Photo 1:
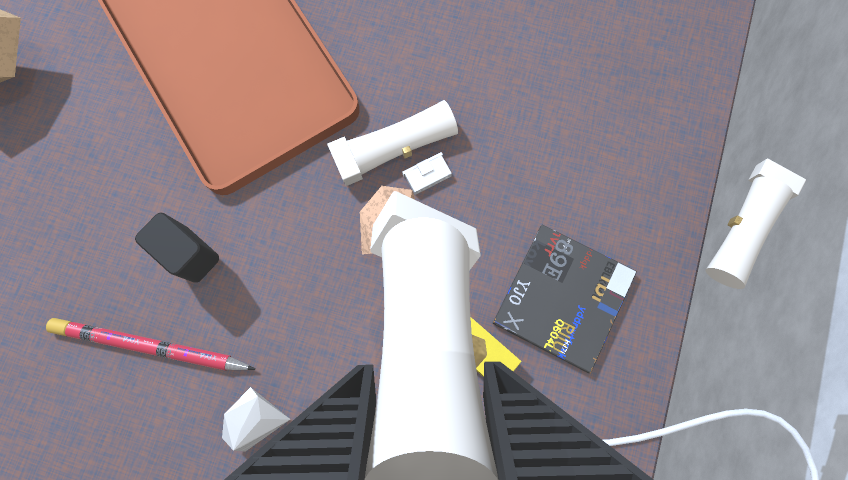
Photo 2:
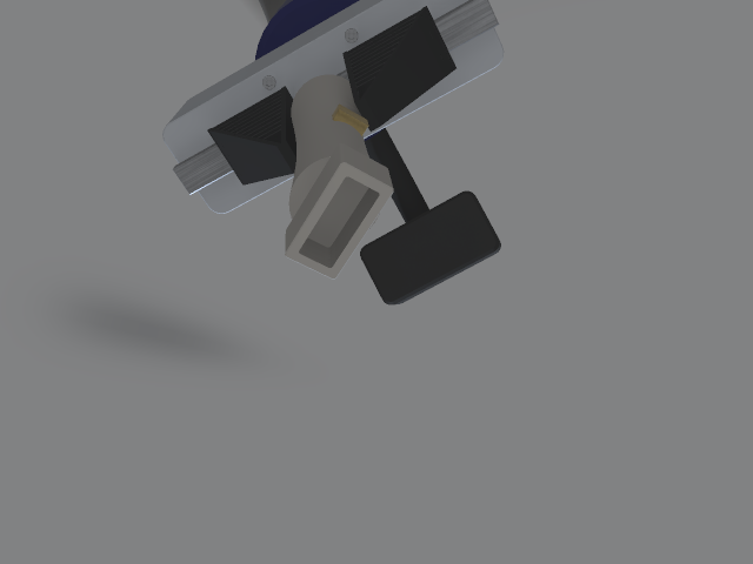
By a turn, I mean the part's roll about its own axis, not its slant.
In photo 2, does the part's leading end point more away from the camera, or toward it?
toward

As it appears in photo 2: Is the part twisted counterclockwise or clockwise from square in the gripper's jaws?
counterclockwise

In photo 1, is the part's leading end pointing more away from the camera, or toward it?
away

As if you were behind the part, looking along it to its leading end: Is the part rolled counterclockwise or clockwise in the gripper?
clockwise
